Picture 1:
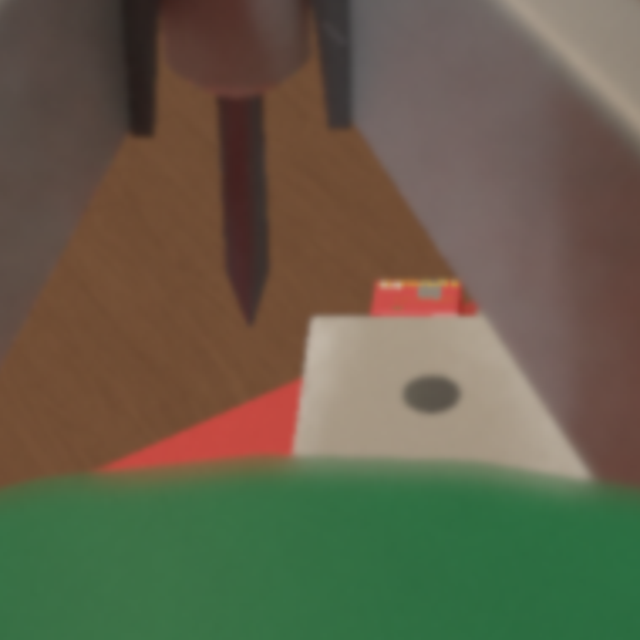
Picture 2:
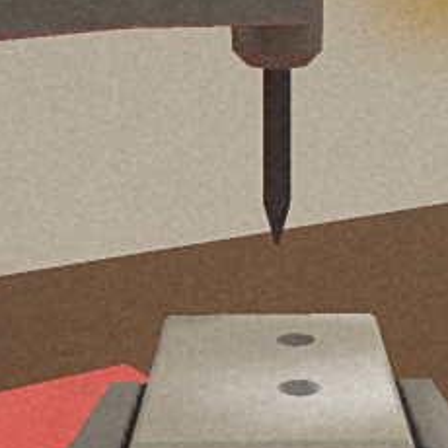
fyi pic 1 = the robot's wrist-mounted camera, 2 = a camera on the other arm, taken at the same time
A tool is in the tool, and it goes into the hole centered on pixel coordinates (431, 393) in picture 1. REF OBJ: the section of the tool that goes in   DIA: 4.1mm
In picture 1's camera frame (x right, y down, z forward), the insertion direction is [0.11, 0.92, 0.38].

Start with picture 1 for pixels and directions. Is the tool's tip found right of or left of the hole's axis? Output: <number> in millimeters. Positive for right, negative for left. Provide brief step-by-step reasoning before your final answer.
Leading end at (250, 324), hole at (431, 393)
Gap along the axis ≈ 9.9 mm
Pushed straight in, it lands at (261, 411)
Its miss has a component of 171.1 px left
Scale that way ≈ 10.77 px/mm
Offset = 171.1 / 10.77 = 15.9 mm
Final answer: -15.9
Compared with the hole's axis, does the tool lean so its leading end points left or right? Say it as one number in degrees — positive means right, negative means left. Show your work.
Leading end at (250, 324)
30 mm back along its center line: (237, 33)
If it were straight, that would be at (213, 35)
The difference has a component of 24.1 px right
At about 11.8 px/mm, that's 24.1 / 11.8 = 2.0 mm
Its rear end leans asin(2.0 / 30) = 4° that way, so its leading end points left
Final answer: -4
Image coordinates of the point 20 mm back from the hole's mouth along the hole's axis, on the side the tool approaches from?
(416, 212)
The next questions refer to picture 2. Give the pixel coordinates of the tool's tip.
(276, 243)
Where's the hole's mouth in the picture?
(295, 339)
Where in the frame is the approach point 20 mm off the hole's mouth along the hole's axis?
(295, 199)
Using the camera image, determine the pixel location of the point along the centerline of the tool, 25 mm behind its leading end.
(277, 73)
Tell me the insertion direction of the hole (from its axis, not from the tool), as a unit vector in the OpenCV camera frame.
[0.00, 0.93, 0.38]
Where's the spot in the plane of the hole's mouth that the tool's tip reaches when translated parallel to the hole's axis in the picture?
(277, 305)
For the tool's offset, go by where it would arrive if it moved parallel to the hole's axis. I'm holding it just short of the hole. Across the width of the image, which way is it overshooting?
To the left.
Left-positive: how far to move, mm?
-2.7 mm
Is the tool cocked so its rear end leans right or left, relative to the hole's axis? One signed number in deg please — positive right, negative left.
1
